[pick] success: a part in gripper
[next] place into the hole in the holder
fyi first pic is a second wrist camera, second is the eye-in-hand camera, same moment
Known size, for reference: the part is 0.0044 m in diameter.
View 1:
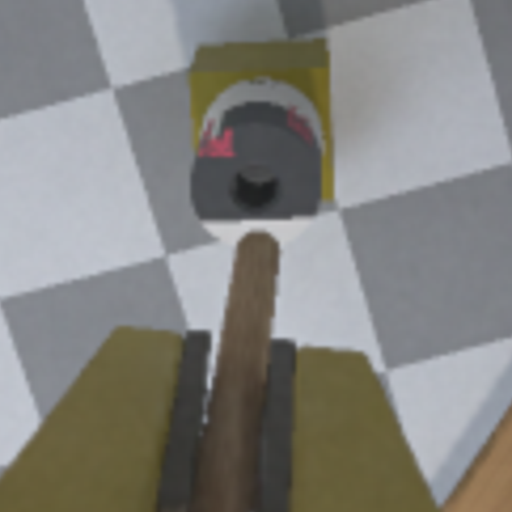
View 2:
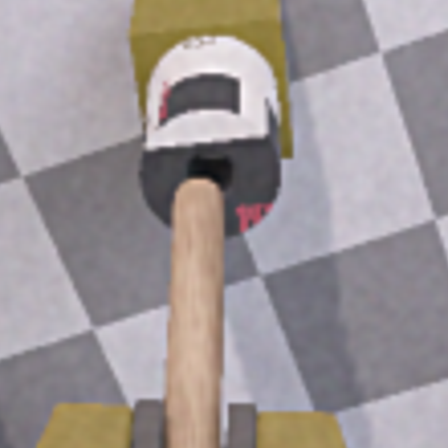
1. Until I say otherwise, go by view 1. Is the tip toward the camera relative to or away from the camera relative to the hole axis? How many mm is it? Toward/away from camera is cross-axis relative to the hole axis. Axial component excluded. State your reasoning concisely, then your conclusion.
View 1: tip at (258, 250), hole at (255, 187)
View 2: tip at (198, 198), hole at (210, 176)
Let g be the gap along the axis, d the offset away from view 1's camera, and s the offset to the right in view 1
s ≈ 1.0 mm
In view 1 it looks 6.1 mm out along the axis: 0.29 g + 0.96 d - 0.01 s = 6.1
In view 2 it looks 2.0 mm out along the axis: 0.42 g - 0.91 d - 0.01 s = 2.0
Solving: g = 11.2 mm, d = 3.0 mm
Answer: away, 3.0 mm
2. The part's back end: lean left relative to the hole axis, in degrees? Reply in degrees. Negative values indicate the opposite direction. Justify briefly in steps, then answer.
Tip at (258, 250)
50 mm back along its center line: (228, 456)
If it were straight, that would be at (233, 467)
The difference has a component of 5.9 px left
At about 13.59 px/mm, that's 5.9 / 13.59 = 0.4 mm
Its back end leans asin(0.4 / 50) = 0° that way
Answer: 0
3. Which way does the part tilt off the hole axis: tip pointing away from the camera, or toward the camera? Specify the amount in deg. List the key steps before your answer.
Tip at (258, 250)
50 mm back along its center line: (228, 456)
If it were straight, that would be at (233, 467)
The difference has a component of 10.8 px toward the camera
At about 12.17 px/mm, that's 10.8 / 12.17 = 0.9 mm
Its back end leans asin(0.9 / 50) = 1° that way, so its tip points away from the camera
Answer: away, 1°
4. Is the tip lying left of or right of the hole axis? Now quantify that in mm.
right, 1.0 mm
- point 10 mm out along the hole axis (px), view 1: (251, 217)
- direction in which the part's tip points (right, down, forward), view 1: [0.08, -0.19, 0.98]
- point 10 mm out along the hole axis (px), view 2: (208, 222)
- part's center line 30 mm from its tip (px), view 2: (194, 377)
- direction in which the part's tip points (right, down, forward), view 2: [0.02, -0.58, 0.81]
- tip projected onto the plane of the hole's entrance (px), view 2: (201, 147)
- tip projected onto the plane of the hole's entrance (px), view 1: (262, 215)
